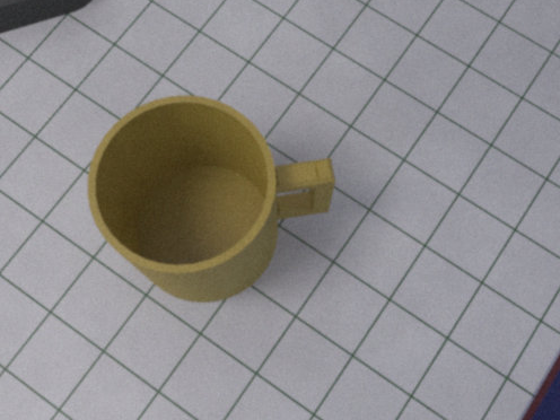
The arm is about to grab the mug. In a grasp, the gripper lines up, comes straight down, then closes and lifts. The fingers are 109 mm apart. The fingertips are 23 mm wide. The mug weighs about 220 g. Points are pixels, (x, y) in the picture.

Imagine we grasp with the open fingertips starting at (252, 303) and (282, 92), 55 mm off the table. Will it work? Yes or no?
Yes
